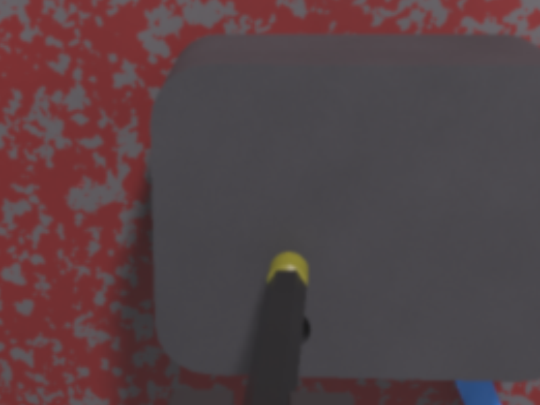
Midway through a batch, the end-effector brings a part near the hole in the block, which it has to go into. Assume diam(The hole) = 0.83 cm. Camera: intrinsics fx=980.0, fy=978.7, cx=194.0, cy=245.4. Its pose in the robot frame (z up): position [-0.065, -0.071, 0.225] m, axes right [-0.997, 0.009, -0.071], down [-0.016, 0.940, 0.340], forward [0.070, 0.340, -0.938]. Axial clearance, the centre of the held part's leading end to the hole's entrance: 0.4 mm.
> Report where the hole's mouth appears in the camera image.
[290, 330]
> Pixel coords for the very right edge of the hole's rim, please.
[310, 329]
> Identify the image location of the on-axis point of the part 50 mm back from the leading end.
[271, 386]
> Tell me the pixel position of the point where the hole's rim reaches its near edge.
[289, 311]
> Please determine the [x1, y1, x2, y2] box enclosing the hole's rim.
[270, 311, 310, 348]
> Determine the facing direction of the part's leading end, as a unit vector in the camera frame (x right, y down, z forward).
[0.14, -0.33, 0.93]
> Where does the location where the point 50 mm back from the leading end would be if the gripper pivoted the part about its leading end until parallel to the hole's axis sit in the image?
[295, 388]
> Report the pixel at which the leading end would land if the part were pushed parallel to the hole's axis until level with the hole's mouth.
[289, 268]
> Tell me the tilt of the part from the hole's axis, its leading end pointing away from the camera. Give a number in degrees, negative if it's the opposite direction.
1
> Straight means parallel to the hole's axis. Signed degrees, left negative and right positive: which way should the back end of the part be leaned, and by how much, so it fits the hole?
+4°
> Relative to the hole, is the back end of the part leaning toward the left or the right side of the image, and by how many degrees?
Toward the left side, 4 degrees
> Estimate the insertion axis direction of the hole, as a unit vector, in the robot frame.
[0.00, 0.00, -1.00]
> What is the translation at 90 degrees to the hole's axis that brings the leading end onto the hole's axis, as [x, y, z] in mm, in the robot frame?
[-0.6, 13.6, 0.0]
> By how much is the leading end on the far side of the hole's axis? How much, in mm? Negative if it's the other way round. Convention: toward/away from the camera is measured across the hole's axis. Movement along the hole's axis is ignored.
-13.6
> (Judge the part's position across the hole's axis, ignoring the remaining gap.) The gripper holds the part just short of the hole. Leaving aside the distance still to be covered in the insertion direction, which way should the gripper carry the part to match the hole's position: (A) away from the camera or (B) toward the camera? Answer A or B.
A
